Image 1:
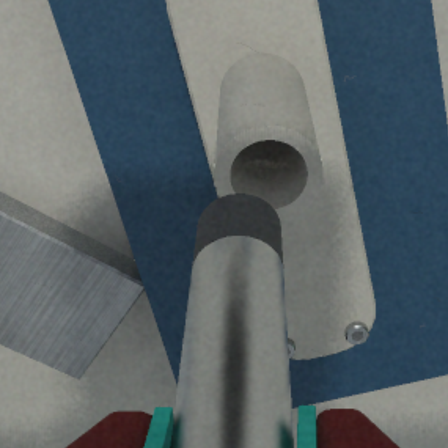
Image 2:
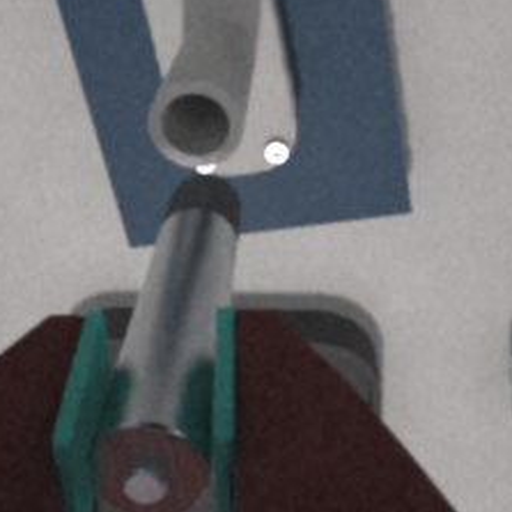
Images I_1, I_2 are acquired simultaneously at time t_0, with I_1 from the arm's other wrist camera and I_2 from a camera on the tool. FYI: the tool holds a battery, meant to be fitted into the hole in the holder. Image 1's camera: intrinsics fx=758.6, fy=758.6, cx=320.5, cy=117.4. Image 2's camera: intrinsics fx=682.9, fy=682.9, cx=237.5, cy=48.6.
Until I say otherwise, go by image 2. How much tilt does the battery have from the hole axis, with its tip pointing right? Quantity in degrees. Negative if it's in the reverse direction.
0
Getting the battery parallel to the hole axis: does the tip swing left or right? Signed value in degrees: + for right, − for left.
0
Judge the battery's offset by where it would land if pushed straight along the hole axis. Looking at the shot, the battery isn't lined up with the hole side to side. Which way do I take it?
Left
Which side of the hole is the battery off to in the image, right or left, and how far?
Right, 5.0 mm
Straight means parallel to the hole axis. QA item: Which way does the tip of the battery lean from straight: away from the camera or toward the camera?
The tip leans 3° away from the camera.
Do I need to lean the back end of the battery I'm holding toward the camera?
No.
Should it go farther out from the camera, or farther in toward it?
Farther in toward the camera, 1.7 mm.
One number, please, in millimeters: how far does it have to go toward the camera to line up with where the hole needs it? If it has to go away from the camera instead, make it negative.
+1.7 mm
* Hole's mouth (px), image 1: x=269, y=175
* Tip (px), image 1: x=239, y=227
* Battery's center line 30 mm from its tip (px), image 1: x=233, y=409
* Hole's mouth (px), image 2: x=195, y=125
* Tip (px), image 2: x=205, y=205
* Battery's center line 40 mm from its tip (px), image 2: x=155, y=435
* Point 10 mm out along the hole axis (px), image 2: x=186, y=152
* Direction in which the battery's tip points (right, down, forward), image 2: [0.07, -0.29, 0.95]
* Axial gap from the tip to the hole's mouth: 20.3 mm
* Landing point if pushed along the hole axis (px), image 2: x=221, y=141
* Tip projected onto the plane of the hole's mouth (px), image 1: x=239, y=159
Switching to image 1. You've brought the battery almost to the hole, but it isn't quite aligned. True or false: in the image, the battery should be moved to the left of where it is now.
False
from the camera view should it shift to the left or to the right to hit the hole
to the right
